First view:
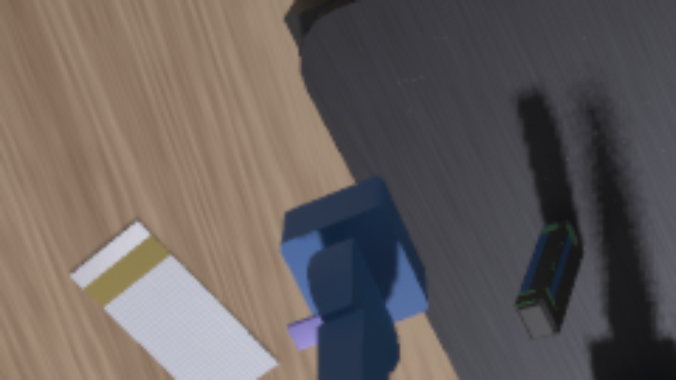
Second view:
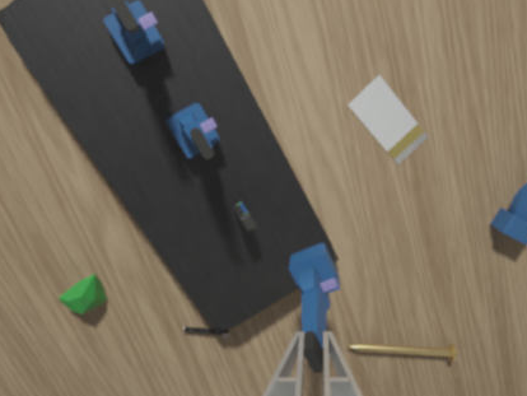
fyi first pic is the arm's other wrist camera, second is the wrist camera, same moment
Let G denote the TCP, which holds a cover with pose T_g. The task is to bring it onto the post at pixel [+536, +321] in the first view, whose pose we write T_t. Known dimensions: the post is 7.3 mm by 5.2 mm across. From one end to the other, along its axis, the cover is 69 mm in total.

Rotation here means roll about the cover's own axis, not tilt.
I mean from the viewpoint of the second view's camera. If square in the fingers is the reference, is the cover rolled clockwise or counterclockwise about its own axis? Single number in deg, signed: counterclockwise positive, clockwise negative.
+23
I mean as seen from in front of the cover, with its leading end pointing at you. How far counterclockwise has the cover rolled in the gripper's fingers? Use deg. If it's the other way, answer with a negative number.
-23
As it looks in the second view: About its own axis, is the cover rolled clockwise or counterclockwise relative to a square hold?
counterclockwise
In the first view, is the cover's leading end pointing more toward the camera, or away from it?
away
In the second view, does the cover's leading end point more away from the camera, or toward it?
away
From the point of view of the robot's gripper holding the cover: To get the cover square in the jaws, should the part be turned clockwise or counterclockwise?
clockwise
